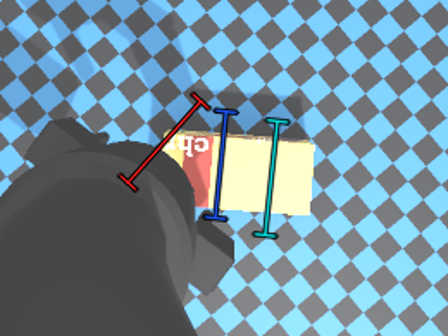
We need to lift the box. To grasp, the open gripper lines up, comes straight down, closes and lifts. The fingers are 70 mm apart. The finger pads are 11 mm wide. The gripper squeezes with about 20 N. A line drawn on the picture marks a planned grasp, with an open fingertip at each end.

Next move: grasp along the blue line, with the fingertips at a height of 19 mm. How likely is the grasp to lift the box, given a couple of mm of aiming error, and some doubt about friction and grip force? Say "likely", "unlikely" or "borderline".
likely
